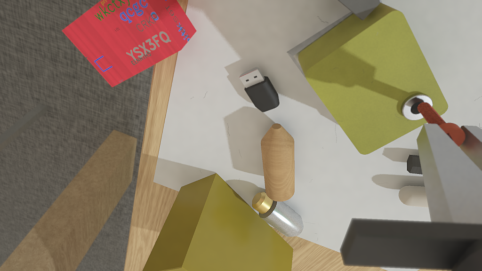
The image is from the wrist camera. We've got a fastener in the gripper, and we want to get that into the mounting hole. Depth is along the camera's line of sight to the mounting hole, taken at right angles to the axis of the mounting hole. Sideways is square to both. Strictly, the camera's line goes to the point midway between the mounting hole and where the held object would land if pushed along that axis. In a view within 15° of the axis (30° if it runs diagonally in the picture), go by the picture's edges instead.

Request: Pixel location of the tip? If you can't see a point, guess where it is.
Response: [423, 107]

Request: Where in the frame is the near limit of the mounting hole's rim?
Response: [413, 104]

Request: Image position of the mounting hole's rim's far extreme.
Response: [422, 112]

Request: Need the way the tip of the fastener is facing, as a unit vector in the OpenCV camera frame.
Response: [0.14, -0.53, 0.84]

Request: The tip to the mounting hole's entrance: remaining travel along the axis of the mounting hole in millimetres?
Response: 2 mm

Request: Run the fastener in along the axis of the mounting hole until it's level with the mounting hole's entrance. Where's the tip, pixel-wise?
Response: [422, 105]

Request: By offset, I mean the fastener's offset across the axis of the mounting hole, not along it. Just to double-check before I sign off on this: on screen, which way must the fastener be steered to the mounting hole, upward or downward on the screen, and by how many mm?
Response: Downward, 2 mm

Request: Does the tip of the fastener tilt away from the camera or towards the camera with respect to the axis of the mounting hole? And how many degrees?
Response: away, 5.4°

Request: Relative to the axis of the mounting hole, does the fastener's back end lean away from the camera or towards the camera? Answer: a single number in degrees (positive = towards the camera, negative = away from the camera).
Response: +5.4

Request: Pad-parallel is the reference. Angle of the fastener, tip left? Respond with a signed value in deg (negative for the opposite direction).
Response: -6.6

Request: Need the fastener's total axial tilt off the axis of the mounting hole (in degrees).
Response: 6.7°
